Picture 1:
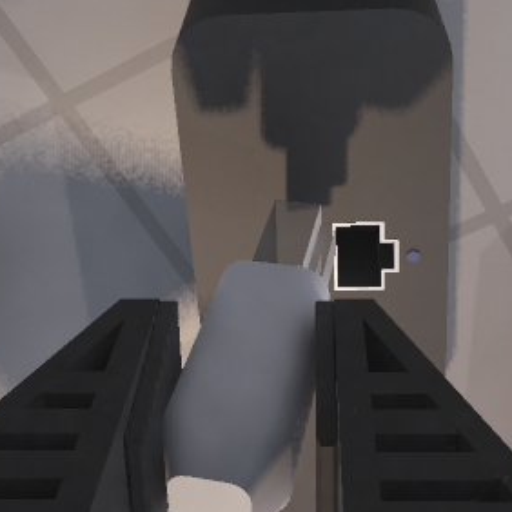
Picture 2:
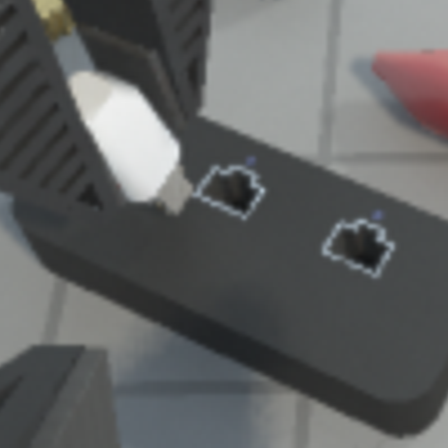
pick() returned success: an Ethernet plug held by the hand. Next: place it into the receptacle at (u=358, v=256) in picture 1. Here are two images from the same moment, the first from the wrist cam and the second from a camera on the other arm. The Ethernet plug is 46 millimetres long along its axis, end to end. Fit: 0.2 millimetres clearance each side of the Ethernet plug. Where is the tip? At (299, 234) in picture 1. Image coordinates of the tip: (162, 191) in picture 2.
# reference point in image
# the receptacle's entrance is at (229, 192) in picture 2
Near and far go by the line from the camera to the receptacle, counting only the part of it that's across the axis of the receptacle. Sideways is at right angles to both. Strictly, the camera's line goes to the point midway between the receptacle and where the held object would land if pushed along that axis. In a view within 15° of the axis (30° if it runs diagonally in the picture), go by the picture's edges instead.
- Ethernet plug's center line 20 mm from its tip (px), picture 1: (268, 329)
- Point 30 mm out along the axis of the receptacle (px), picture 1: (370, 405)
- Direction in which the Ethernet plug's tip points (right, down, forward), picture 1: [0.20, -0.41, 0.89]
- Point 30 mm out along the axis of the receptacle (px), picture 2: (205, 112)
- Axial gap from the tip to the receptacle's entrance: 6.8 mm
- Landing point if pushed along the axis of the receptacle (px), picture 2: (168, 208)
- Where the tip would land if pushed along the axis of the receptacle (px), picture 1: (299, 207)

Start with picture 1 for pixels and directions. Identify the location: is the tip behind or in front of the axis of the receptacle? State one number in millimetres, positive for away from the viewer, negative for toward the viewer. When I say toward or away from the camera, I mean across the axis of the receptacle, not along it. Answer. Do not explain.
-9.5

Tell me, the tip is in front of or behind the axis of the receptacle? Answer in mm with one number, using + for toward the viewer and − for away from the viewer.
+9.5

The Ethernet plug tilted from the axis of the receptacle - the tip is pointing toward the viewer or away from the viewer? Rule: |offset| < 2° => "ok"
ok

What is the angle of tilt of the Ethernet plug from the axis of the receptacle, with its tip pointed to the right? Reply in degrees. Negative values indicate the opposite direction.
+11

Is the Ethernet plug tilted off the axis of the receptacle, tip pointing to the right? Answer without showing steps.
Yes

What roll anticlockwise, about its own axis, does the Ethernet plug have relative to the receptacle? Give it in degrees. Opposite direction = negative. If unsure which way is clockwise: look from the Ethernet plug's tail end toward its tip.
-2

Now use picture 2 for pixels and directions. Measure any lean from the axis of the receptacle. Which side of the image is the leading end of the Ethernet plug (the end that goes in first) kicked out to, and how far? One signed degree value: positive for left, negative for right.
-8°

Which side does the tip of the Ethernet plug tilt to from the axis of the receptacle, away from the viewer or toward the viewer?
Away

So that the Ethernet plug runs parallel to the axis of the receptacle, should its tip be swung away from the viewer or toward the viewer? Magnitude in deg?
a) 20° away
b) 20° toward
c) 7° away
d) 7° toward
d
